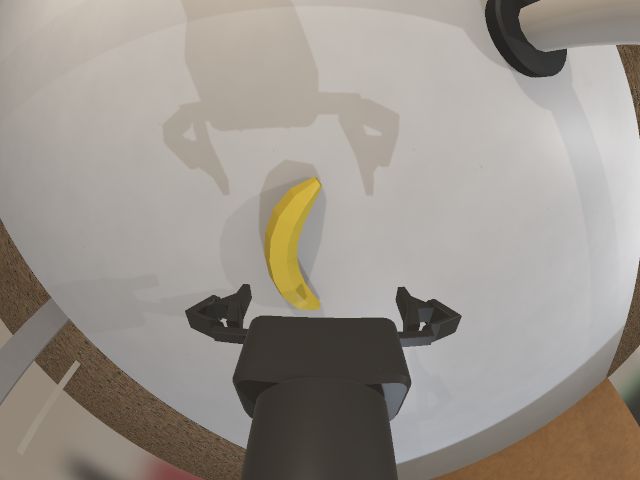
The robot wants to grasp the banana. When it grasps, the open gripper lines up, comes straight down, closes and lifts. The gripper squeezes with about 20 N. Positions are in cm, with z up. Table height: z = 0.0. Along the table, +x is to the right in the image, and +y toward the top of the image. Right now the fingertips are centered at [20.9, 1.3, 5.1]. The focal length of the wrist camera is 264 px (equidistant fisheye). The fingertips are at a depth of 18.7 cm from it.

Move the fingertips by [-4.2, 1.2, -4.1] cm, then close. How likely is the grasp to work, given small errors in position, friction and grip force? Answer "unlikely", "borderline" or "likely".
borderline
